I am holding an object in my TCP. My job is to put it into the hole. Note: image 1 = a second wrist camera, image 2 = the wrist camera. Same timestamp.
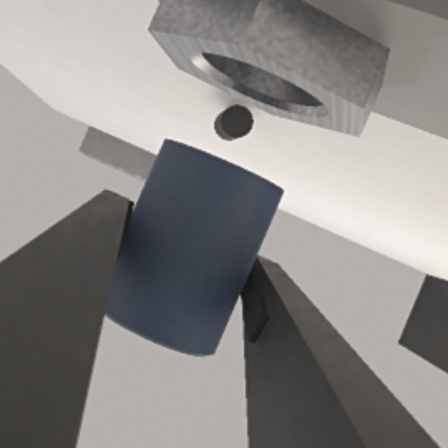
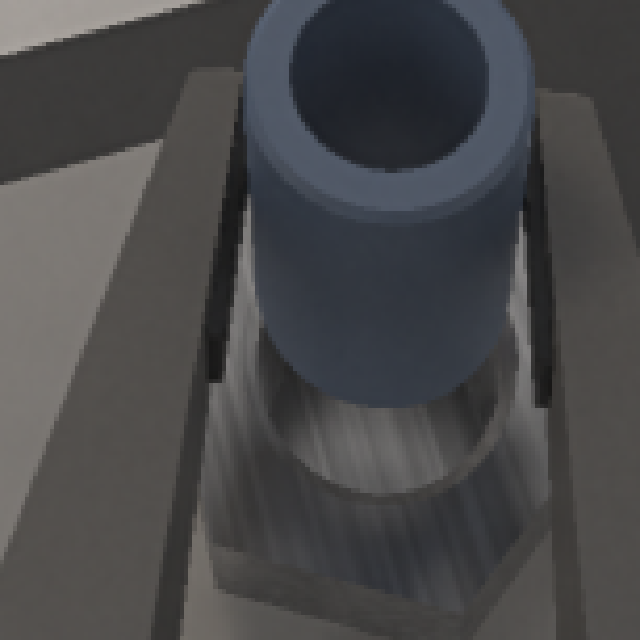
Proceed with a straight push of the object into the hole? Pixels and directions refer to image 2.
Yes. It's lined up and straight, so guide it straight in.
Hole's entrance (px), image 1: (258, 86)
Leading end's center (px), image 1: (224, 165)
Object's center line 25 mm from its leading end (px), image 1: (157, 319)
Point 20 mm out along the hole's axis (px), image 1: (205, 207)
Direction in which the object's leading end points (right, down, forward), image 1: [0.40, -0.92, 0.04]
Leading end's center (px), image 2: (382, 268)
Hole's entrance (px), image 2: (379, 348)
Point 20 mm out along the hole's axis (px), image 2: (383, 222)
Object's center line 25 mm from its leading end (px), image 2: (388, 85)
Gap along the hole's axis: 13.1 mm
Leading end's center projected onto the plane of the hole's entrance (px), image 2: (379, 348)
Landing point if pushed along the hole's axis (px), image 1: (258, 86)
